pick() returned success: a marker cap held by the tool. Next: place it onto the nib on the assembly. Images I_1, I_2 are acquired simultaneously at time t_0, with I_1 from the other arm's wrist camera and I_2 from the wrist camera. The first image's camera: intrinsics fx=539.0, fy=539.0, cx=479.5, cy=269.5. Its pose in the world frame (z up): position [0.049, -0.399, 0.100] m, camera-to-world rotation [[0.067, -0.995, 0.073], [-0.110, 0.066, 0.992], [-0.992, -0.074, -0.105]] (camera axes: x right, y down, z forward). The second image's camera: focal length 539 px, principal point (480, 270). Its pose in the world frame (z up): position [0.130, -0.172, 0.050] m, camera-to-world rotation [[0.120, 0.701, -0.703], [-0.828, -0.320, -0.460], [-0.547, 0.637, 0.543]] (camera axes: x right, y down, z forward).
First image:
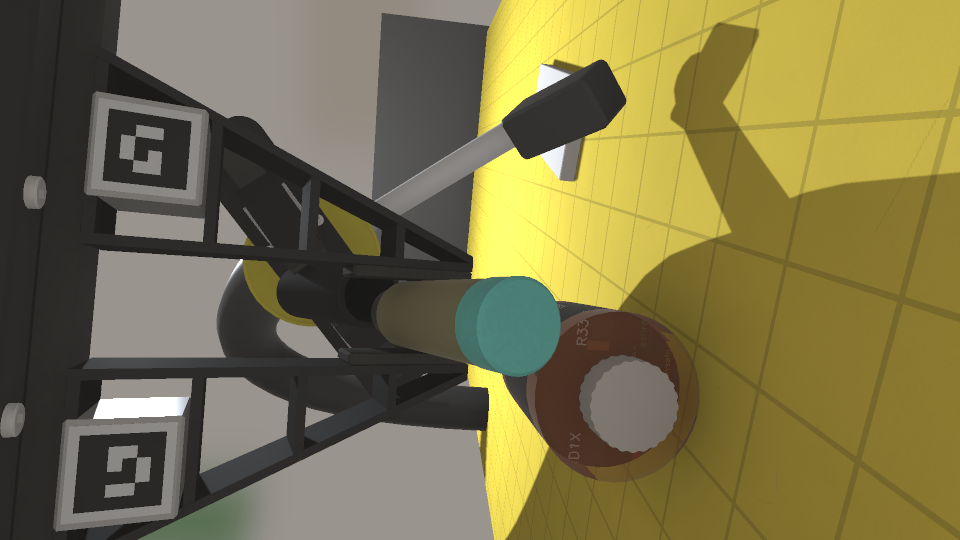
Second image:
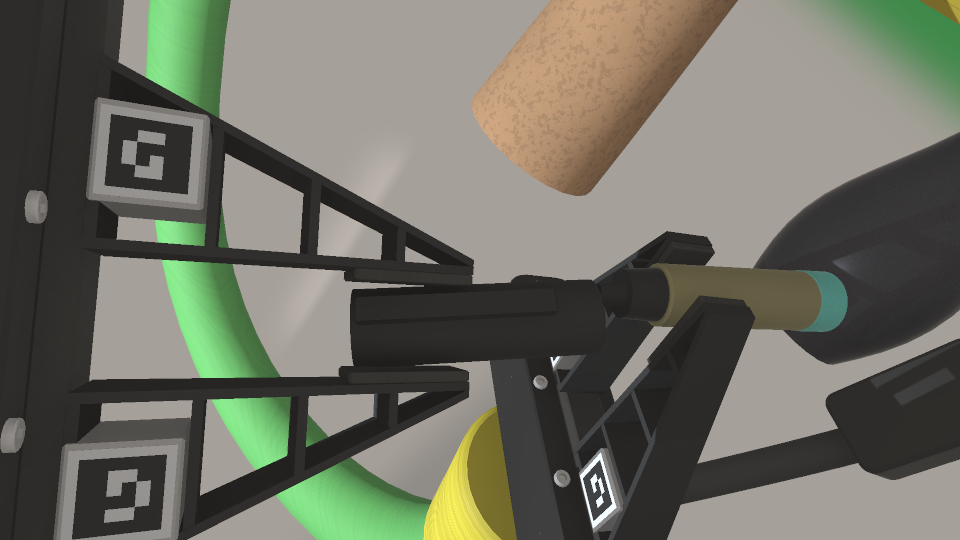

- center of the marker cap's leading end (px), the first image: (371, 294)
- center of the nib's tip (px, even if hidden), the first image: (386, 311)
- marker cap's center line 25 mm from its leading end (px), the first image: (335, 293)
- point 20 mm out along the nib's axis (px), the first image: (363, 309)
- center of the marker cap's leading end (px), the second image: (592, 316)
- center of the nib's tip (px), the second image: (597, 292)
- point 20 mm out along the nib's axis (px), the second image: (517, 289)
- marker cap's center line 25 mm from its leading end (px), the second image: (488, 321)
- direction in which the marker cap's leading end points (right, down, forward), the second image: [0.99, -0.04, 0.13]
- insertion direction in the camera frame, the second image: [0.98, 0.05, 0.21]
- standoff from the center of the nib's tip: 1.2 mm
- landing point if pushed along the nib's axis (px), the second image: (596, 316)
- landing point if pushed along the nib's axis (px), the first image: (372, 294)
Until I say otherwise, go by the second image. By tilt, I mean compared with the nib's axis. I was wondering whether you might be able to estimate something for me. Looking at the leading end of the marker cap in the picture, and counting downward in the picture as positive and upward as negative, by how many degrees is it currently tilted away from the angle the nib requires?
-5°
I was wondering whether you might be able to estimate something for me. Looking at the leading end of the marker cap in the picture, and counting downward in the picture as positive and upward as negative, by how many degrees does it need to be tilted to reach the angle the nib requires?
+5°
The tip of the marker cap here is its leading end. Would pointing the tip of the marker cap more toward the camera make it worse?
Yes
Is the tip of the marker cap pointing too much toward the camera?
Yes
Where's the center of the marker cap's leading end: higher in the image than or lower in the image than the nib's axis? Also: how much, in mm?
5.8 mm lower
